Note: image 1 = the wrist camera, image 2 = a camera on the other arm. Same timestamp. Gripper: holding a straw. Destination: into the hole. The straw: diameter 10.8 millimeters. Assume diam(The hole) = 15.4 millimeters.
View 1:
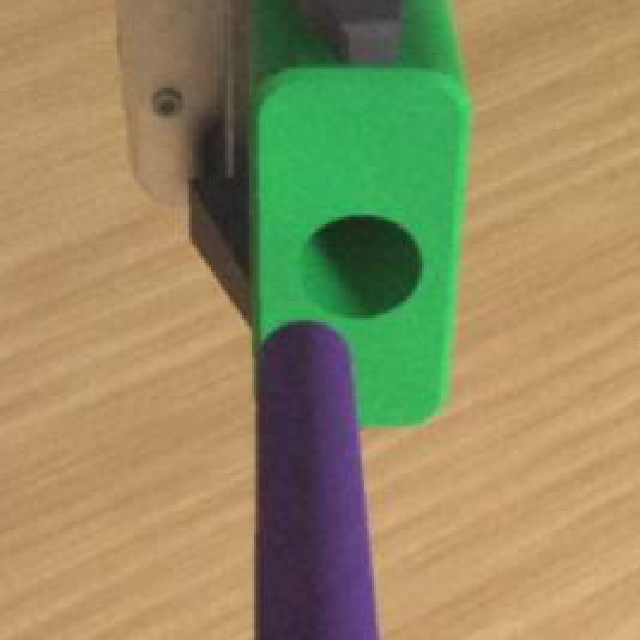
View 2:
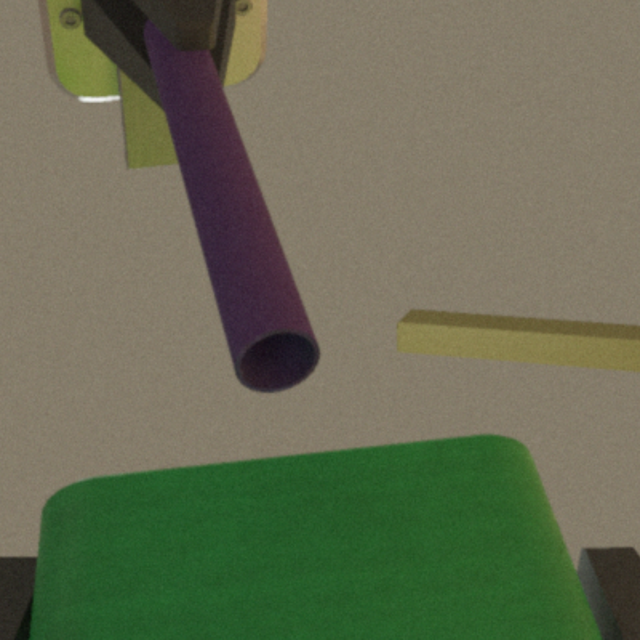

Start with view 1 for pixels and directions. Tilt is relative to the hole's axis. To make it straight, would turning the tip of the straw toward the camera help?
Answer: Yes
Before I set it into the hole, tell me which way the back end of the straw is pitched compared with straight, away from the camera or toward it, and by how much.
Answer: Toward the camera by 6.8°
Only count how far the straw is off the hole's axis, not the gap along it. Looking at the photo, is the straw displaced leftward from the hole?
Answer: Yes
